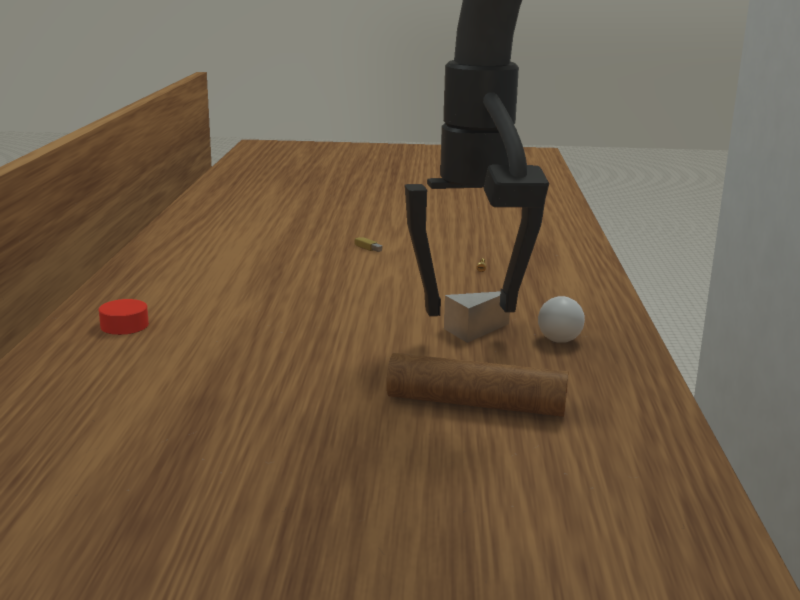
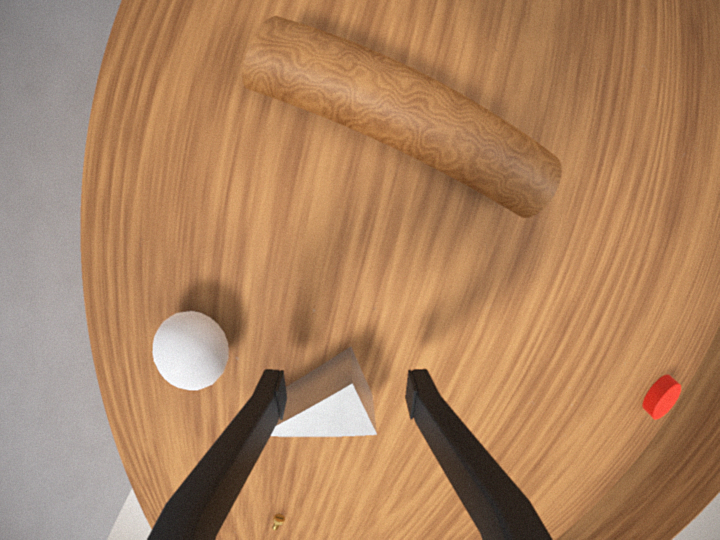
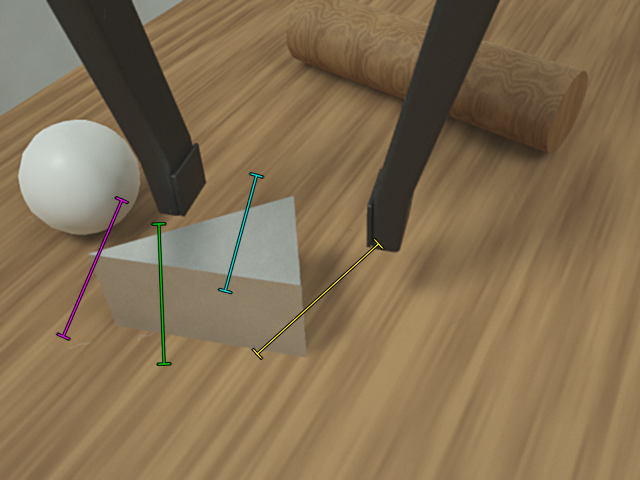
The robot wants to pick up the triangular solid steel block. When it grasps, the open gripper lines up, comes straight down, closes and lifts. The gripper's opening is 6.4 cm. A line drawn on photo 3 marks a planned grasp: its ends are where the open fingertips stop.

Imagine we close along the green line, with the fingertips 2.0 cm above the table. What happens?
It's held firmly, and lifts cleanly.
